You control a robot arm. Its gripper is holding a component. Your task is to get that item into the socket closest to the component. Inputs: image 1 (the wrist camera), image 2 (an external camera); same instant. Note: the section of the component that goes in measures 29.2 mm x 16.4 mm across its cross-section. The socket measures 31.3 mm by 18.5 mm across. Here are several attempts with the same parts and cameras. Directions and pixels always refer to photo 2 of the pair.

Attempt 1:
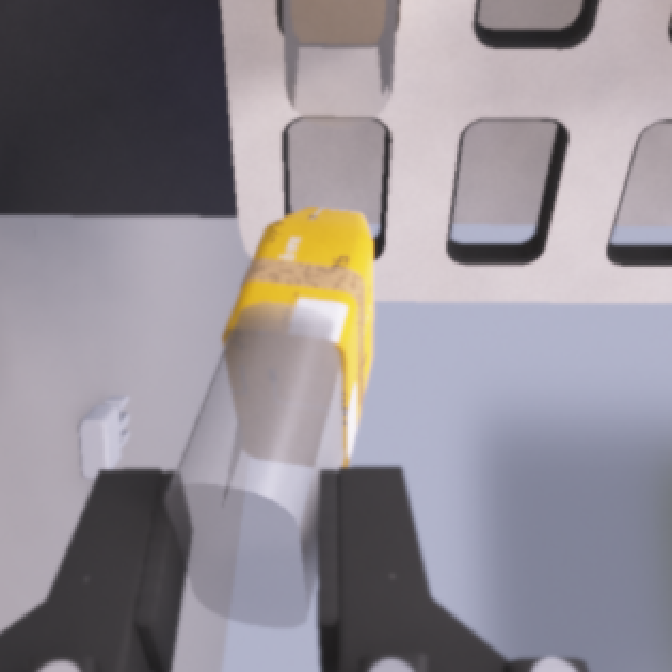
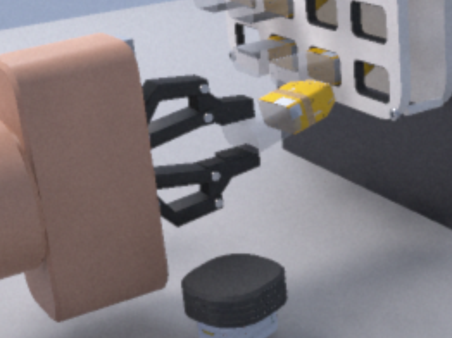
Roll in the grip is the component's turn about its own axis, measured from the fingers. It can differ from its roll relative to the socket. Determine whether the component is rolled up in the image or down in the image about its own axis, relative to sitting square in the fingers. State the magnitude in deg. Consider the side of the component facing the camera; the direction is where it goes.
up, 1°
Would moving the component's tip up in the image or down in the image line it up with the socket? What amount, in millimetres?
down, 2 mm
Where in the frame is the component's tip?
[323, 90]
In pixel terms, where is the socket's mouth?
[371, 81]
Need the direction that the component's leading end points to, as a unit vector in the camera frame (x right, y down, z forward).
[0.80, -0.46, 0.38]

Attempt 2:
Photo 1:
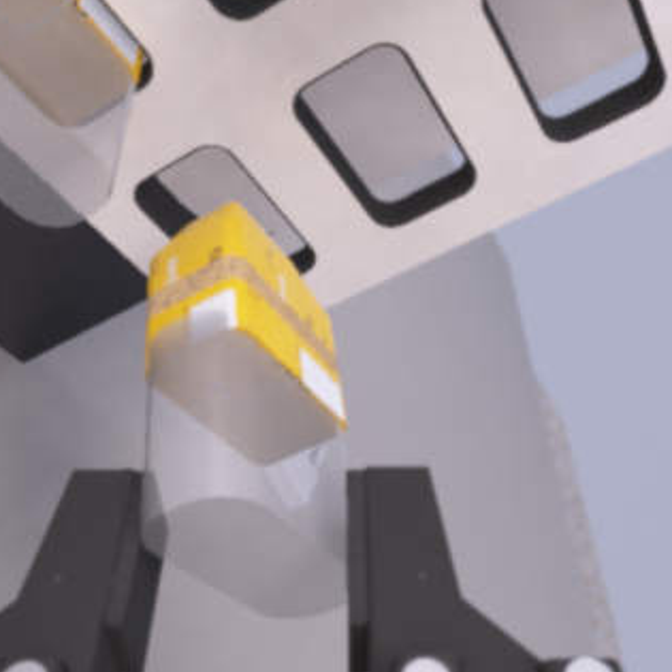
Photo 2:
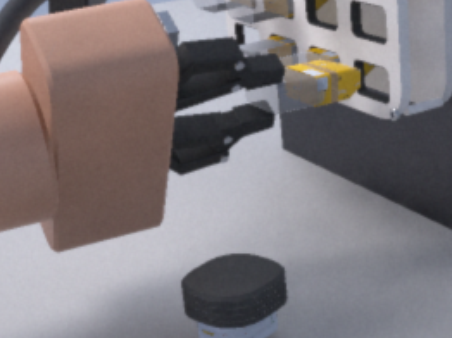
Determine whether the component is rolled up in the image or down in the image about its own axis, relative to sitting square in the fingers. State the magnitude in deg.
up, 29°
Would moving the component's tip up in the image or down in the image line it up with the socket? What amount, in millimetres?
down, 6 mm
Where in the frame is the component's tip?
[350, 75]
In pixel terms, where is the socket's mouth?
[371, 81]
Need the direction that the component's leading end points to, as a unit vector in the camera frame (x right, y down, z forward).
[0.86, -0.23, 0.45]
